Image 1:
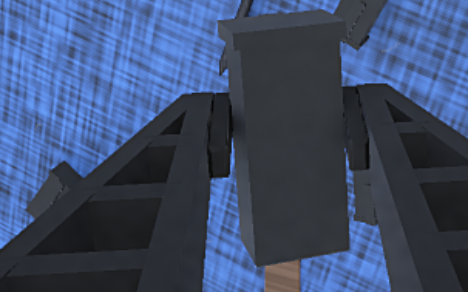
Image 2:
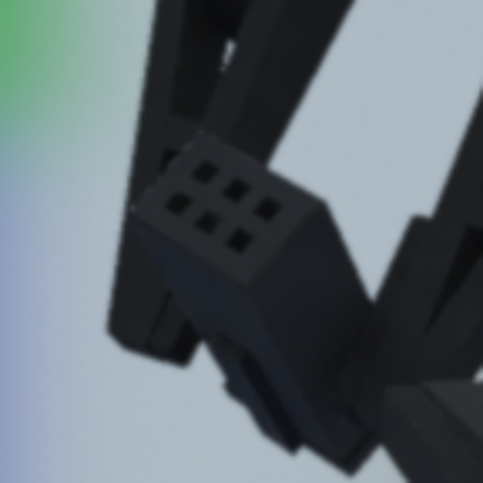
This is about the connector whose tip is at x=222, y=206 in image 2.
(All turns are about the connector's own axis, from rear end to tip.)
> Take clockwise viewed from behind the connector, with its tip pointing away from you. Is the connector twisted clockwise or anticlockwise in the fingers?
Anticlockwise
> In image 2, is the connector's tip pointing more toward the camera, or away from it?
Toward
